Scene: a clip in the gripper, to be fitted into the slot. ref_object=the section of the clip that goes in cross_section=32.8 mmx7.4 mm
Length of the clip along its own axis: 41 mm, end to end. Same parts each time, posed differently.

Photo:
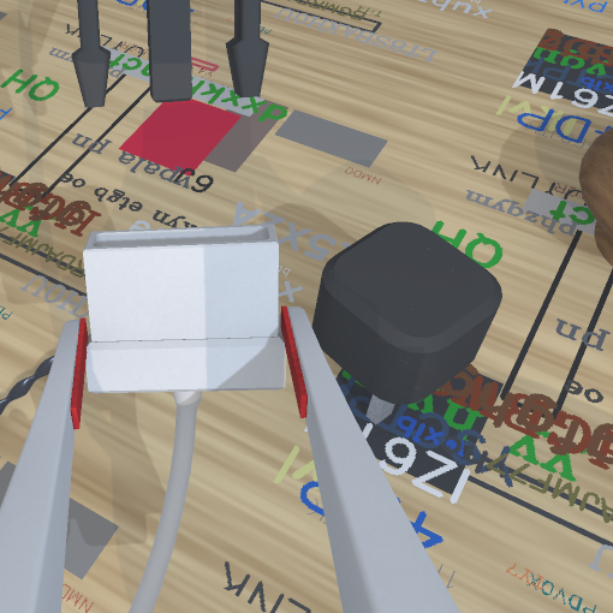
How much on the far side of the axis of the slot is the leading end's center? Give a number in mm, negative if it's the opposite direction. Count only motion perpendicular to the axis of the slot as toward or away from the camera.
-7
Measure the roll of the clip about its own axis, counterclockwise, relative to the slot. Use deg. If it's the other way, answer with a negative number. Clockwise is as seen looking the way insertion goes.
7.6
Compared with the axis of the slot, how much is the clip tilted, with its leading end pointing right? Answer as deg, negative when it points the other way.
-0.8
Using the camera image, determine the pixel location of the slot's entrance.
(180, 236)
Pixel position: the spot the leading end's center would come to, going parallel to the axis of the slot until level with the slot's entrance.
(178, 249)
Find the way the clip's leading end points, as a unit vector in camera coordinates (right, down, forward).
[0.06, 0.91, 0.40]
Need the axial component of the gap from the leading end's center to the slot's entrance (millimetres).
27

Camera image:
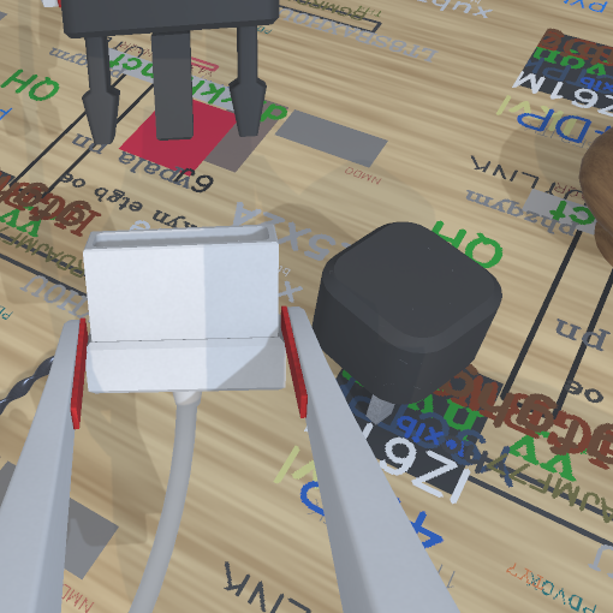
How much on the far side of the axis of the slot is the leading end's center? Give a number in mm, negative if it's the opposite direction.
0
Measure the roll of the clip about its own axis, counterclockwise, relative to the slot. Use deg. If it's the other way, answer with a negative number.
0.0
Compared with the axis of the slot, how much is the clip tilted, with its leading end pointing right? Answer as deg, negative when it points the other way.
0.0
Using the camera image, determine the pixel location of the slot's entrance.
(180, 236)
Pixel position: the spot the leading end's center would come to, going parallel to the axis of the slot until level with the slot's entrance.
(180, 236)
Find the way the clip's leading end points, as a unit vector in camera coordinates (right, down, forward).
[0.07, 0.90, 0.44]
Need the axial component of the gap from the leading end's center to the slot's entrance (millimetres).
19
